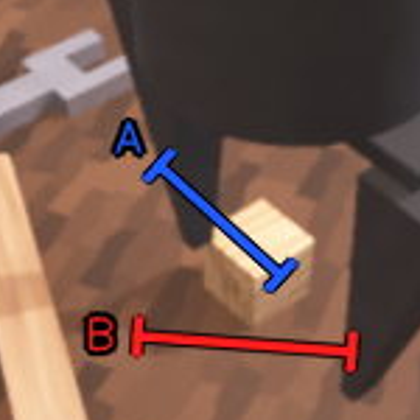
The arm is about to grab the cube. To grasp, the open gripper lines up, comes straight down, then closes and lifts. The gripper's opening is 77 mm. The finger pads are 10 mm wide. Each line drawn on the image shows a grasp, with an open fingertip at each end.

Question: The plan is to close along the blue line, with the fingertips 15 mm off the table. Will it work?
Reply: No
